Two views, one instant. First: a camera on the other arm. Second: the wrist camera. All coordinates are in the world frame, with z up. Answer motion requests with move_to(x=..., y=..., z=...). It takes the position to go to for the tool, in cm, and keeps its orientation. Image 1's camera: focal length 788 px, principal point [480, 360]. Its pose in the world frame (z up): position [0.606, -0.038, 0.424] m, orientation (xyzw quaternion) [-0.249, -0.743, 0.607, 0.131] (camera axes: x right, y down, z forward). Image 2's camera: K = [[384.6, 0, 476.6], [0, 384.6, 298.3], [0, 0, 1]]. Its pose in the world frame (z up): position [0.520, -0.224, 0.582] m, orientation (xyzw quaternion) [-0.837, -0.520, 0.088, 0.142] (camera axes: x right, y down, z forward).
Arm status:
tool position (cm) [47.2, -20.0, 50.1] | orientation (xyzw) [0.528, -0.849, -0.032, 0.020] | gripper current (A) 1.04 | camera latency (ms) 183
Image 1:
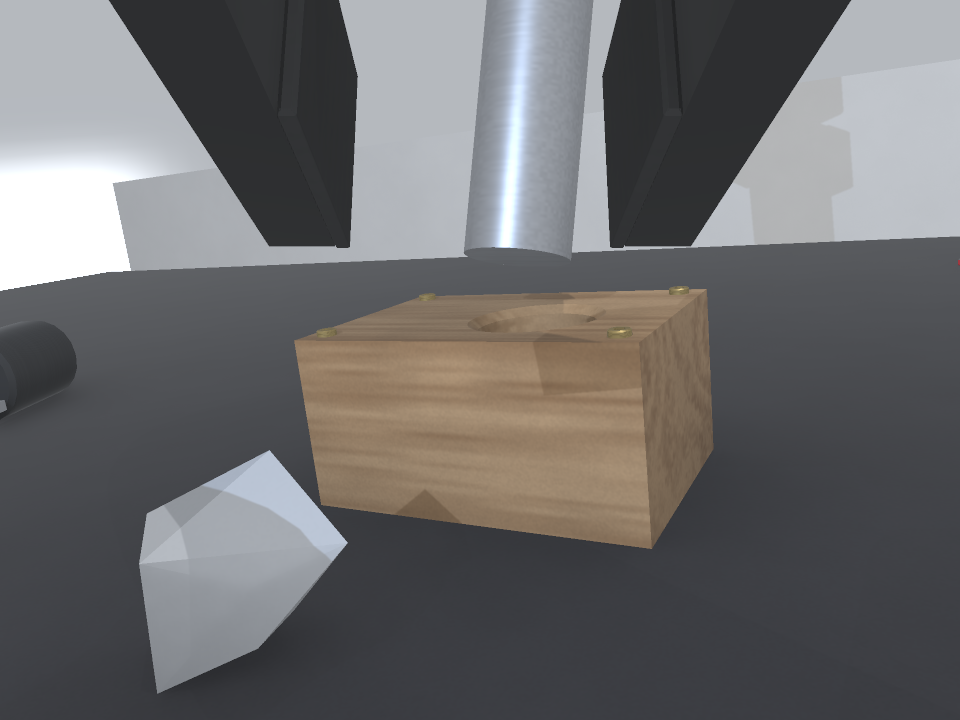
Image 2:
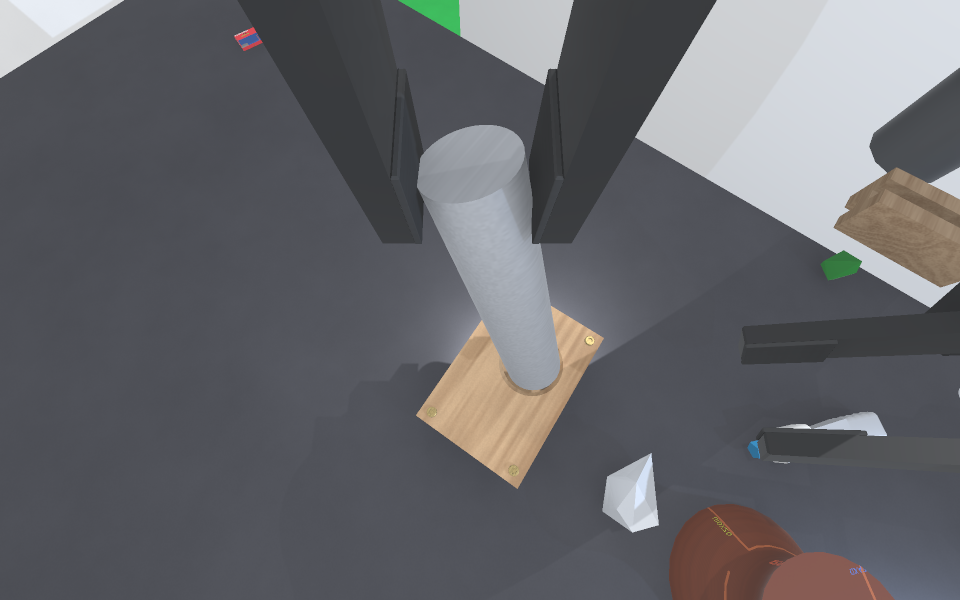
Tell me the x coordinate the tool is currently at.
47.2 cm
